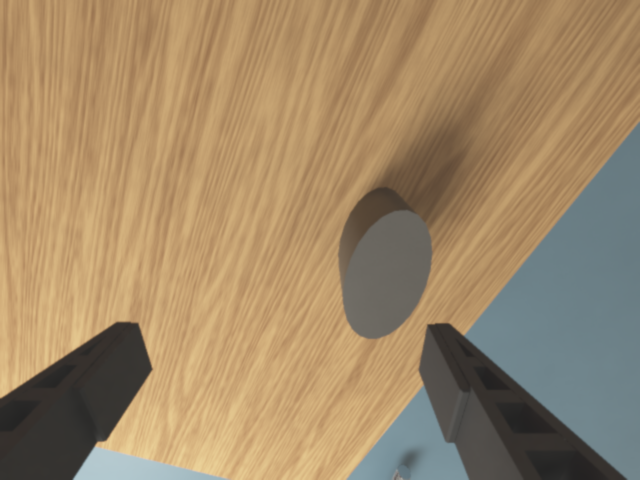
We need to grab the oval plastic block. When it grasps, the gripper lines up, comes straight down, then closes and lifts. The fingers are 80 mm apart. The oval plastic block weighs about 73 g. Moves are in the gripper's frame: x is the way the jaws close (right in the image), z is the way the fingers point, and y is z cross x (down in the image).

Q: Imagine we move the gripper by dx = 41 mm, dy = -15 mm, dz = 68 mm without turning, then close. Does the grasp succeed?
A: Yes

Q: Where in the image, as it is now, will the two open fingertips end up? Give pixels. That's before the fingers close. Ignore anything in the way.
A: [300, 219] and [465, 220]

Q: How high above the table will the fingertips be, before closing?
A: 21 mm

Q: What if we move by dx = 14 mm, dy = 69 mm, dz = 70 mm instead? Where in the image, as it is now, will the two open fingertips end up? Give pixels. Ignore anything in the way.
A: [259, 348] and [391, 349]

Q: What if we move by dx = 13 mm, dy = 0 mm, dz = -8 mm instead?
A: [182, 367] and [481, 368]
